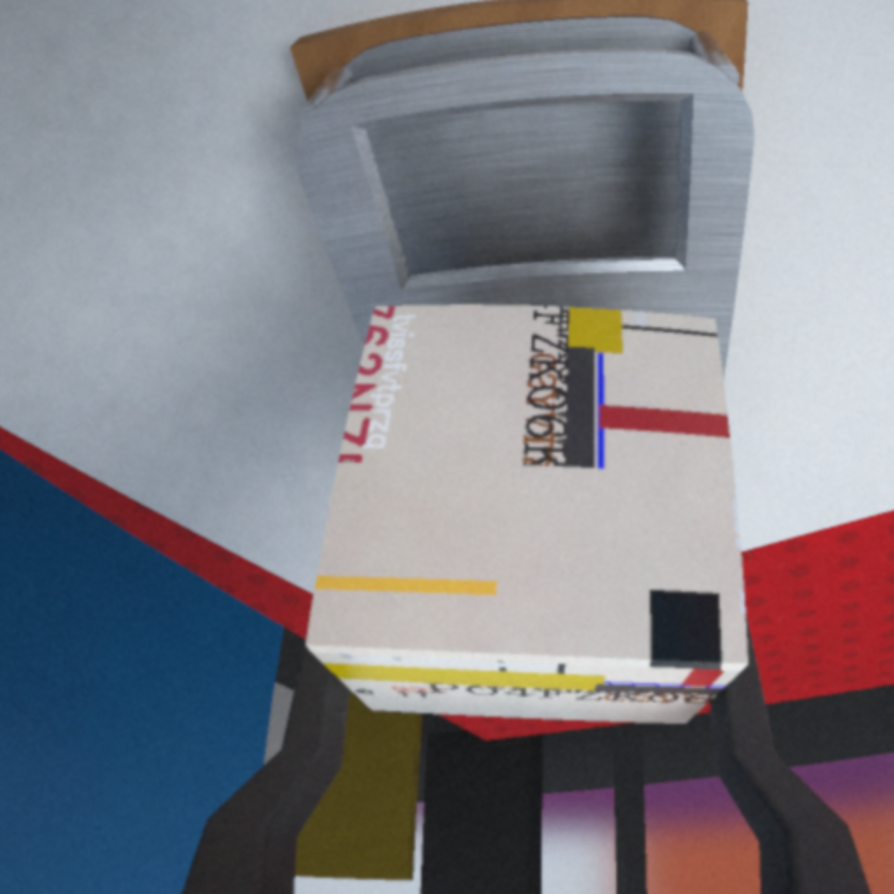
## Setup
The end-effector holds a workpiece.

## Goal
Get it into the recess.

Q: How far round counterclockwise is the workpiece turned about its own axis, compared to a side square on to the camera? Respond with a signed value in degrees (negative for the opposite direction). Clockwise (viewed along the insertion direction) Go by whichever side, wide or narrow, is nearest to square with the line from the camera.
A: +1

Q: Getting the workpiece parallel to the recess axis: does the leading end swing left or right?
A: Left

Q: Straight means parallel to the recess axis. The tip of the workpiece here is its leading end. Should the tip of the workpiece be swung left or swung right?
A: It should be swung left.

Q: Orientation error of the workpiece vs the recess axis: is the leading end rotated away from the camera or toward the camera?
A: Toward

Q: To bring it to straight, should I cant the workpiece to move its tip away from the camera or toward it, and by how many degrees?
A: Tip away from the camera, 6°

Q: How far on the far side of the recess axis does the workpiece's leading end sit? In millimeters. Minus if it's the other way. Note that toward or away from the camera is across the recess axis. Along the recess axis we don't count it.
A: +17

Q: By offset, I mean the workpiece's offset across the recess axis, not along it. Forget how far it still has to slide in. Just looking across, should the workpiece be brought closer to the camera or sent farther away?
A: closer

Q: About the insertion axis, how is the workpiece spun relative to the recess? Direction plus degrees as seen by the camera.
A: CW 6°
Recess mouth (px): [531, 193]
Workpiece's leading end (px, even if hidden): [543, 371]
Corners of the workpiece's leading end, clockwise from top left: [380, 306], [709, 318], [675, 433], [410, 422]
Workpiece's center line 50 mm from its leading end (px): [528, 656]
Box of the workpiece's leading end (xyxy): [380, 306, 709, 433]
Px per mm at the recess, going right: 5.4
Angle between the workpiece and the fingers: 6°
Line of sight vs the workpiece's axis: 50°
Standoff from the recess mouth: 33 mm
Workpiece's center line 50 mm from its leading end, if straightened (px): [541, 642]
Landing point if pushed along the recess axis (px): [544, 262]
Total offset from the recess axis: 17 mm
